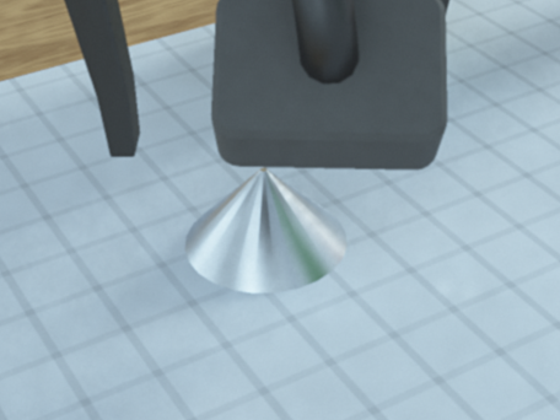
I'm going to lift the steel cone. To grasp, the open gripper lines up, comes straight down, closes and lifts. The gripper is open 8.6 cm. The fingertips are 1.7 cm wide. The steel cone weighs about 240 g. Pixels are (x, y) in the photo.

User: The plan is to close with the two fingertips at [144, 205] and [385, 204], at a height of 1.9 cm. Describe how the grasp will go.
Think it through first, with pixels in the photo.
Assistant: Way in: clear.
The fingers overlap it by 1.2 cm from their tips.
They meet a corner or a slope.
That's too steep for friction to hold.
Answer: It slips out of the fingers as they lift.
